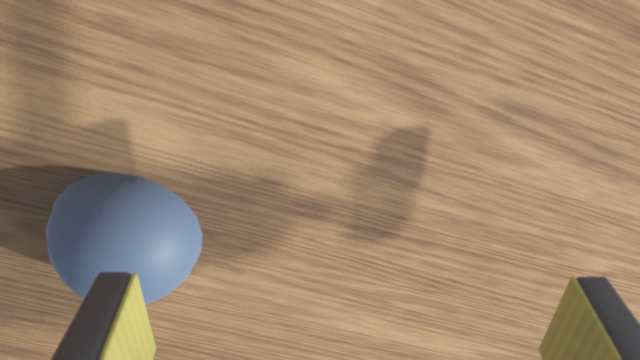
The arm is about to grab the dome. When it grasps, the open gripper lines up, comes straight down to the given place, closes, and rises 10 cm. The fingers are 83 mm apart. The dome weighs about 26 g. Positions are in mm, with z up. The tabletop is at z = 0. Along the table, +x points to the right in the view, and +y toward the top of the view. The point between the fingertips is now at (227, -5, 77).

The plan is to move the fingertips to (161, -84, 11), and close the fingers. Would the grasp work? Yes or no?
No

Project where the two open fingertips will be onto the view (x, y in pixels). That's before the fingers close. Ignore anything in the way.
(62, 312) and (272, 313)

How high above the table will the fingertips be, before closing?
11 mm
